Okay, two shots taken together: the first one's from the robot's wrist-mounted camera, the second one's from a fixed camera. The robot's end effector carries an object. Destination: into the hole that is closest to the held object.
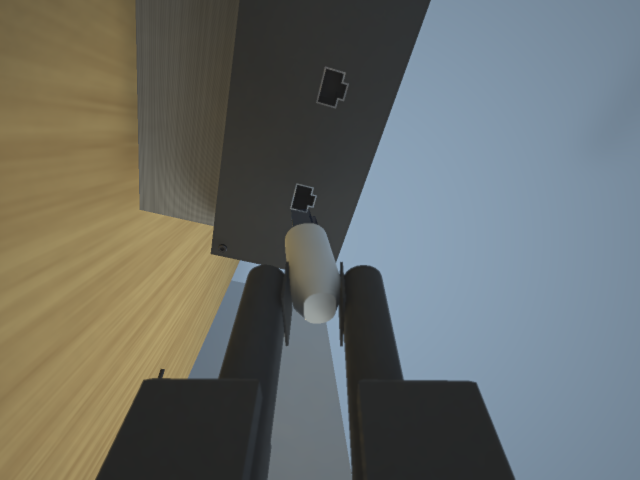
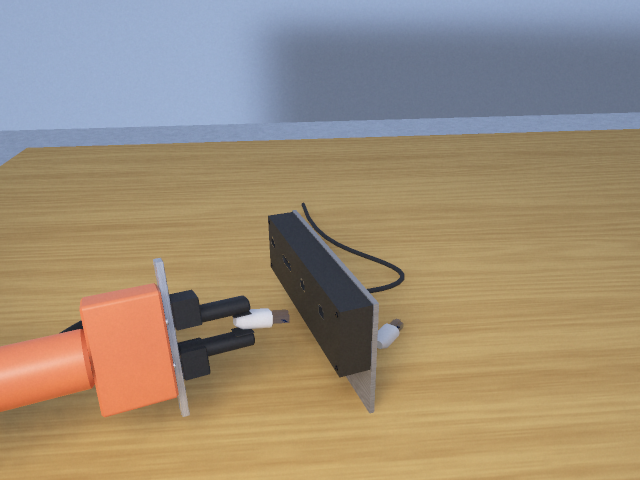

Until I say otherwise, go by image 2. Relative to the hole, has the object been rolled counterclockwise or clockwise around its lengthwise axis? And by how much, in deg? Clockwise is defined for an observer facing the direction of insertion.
counterclockwise, 15°
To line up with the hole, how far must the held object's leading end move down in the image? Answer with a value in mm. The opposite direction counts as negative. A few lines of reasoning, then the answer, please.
Tip at (287, 316), hole at (320, 312)
Gap along the axis ≈ 28.1 mm
Pushed straight in, it lands at (319, 309)
Its miss has a component of 2.5 px up in the image
Scale that way ≈ 1.21 px/mm
Offset = 2.5 / 1.21 = 2.1 mm
So: 2.1
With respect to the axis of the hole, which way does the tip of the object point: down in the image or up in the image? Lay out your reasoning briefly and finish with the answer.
Tip at (287, 316)
30 mm back along its center line: (251, 319)
If it were straight, that would be at (251, 324)
The difference has a component of 5.3 px up in the image
At about 1.26 px/mm, that's 5.3 / 1.26 = 4.2 mm
Its tail end leans asin(4.2 / 30) = 8° that way, so its tip points down in the image
So: down
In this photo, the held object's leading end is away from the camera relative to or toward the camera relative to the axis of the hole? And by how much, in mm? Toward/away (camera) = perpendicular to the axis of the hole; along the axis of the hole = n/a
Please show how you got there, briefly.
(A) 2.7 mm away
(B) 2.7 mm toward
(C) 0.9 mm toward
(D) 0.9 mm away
Image 2: tip at (287, 316), hole at (320, 312)
Image 1: tip at (300, 222), hole at (301, 198)
Let g be the gap along the axis, d the offset away from image 2's camera, and s the offset downward in image 2
s ≈ -2.1 mm
In image 2 it looks 27.7 mm out along the axis: 0.96 g + 0.29 d = 27.7
In image 1 it looks 9.0 mm out along the axis: 0.43 g - 0.8 d + 0.41 s = 9.0
Solving: g = 28.0 mm, d = 2.7 mm
So: A
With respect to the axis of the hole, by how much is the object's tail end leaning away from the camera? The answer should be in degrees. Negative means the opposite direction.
-6
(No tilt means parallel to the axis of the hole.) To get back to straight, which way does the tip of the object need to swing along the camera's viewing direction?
Toward the camera
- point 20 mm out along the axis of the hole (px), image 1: (299, 220)
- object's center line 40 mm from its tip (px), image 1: (317, 298)
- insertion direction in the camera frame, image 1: [0.00, -0.53, 0.85]
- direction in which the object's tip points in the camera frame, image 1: [-0.16, -0.56, 0.81]
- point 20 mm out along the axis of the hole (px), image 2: (297, 317)
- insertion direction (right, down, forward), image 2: [0.94, -0.16, 0.31]
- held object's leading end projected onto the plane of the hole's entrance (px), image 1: (303, 191)
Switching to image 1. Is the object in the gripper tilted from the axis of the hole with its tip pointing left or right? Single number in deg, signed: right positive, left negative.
-10
